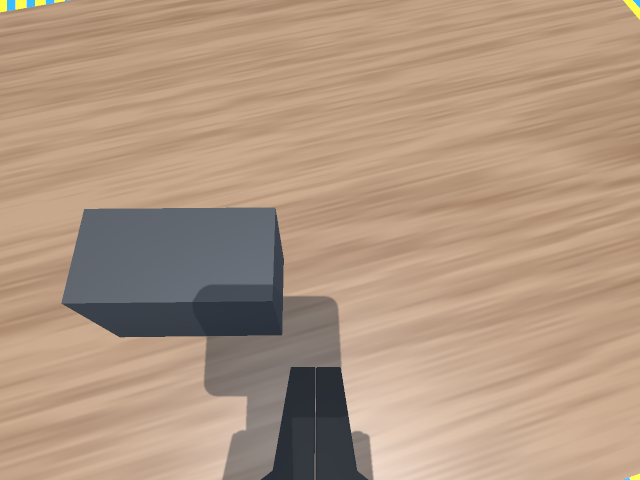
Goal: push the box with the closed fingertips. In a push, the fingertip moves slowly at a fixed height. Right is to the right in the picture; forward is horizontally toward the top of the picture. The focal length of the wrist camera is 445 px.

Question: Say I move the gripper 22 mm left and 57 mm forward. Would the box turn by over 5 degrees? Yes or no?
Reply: Yes
